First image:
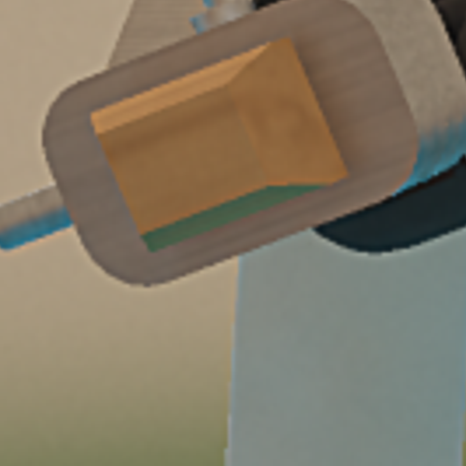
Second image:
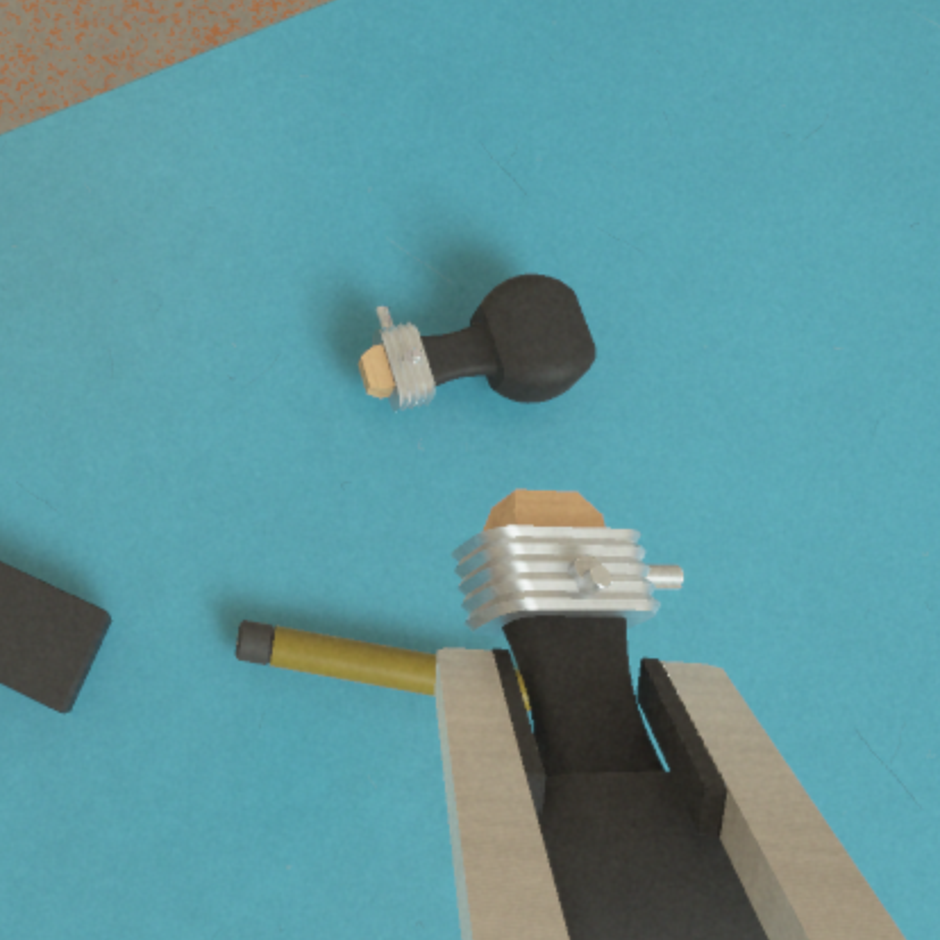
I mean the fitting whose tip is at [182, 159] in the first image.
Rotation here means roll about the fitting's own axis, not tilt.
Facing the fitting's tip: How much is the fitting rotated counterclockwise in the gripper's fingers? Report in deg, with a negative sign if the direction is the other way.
20

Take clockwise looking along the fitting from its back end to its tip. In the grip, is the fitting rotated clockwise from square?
Yes
